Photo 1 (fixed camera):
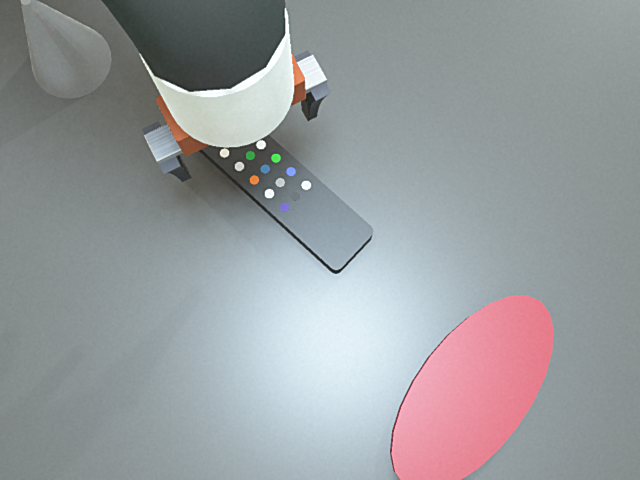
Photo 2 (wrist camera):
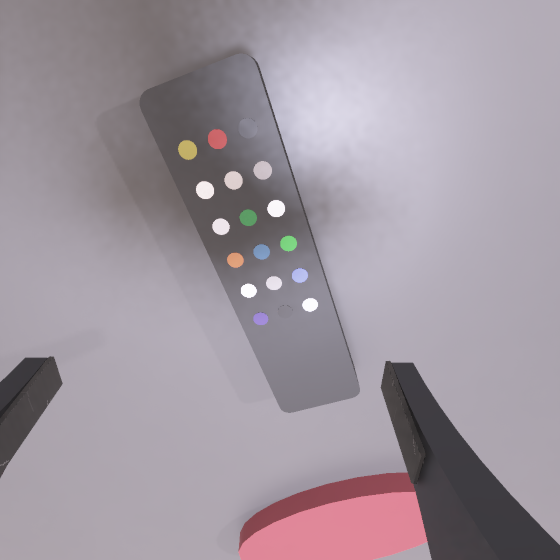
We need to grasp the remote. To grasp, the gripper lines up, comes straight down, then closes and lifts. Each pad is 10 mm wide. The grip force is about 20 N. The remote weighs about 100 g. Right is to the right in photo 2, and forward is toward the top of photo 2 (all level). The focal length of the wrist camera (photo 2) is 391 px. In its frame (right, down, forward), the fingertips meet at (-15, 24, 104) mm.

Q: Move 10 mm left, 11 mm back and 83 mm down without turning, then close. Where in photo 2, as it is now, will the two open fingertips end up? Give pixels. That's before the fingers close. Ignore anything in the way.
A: (130, 266) and (315, 269)

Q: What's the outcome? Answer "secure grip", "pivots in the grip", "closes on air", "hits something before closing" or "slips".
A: hits something before closing

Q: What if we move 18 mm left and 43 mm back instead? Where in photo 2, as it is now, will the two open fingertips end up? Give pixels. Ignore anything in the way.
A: (37, 474) and (308, 477)
